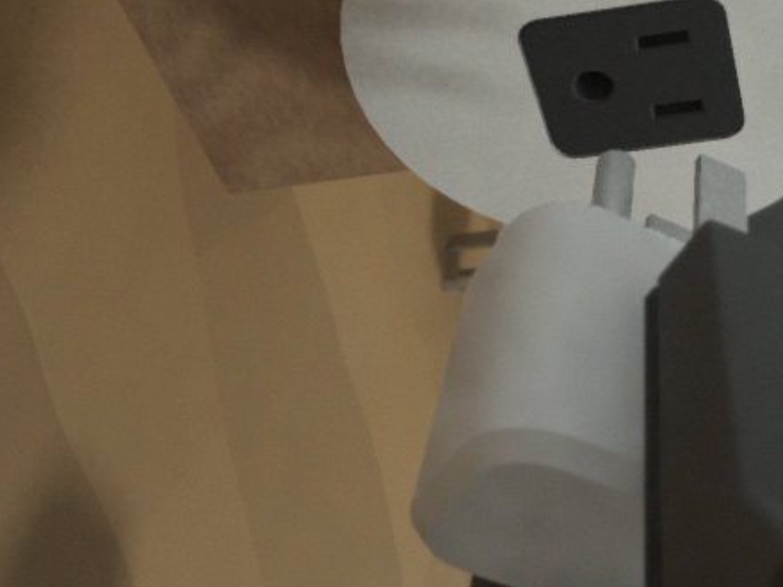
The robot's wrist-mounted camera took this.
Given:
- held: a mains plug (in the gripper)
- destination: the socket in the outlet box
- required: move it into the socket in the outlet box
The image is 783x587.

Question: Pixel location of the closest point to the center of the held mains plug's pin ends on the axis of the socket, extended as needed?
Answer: [633, 181]
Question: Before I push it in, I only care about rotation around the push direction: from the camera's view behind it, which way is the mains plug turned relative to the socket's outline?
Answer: Clockwise
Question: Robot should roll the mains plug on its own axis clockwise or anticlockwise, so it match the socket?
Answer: anticlockwise
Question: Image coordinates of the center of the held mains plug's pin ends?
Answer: [658, 179]
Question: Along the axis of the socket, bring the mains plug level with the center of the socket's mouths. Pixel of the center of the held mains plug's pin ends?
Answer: [656, 79]
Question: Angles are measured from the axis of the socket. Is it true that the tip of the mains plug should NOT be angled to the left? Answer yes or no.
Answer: no
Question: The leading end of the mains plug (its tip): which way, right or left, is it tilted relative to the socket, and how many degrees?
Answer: Right, 4°
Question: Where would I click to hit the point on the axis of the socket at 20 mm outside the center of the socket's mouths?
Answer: [633, 189]
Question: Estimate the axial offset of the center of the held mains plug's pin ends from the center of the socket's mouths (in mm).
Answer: 18.7 mm
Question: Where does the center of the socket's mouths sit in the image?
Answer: [634, 81]
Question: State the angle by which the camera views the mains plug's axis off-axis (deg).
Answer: 48°
